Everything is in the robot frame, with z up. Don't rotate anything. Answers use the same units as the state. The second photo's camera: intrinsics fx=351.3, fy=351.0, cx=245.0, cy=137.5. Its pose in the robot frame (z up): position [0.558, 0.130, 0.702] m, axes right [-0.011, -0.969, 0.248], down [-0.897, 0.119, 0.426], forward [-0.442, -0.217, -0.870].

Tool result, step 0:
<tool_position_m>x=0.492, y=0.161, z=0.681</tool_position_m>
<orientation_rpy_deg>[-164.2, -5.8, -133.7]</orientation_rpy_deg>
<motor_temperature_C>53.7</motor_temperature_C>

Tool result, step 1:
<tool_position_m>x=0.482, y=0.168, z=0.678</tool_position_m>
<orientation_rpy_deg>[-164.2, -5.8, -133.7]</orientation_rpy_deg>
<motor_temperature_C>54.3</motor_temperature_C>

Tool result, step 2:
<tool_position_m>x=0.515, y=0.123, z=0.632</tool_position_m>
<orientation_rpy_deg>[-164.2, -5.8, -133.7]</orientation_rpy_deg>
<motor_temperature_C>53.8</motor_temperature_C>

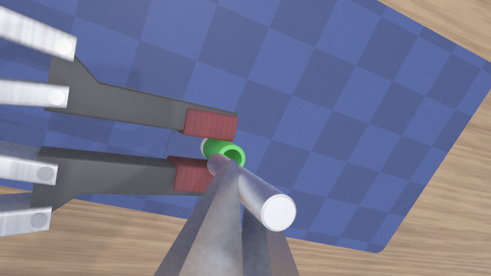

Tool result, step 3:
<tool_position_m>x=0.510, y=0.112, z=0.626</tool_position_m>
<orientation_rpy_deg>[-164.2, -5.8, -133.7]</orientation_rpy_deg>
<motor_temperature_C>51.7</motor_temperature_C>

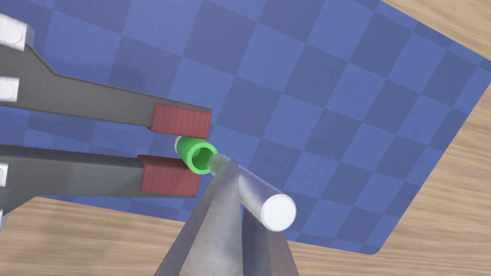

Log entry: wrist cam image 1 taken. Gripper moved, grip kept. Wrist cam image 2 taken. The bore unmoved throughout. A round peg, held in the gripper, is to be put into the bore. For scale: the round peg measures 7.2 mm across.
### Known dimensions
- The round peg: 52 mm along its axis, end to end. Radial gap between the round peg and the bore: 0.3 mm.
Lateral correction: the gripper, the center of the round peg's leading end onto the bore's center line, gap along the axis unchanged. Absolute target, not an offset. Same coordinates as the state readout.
x=0.511, y=0.115, z=0.626
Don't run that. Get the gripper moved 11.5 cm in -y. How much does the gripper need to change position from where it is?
x=0.000, y=-0.115, z=0.000
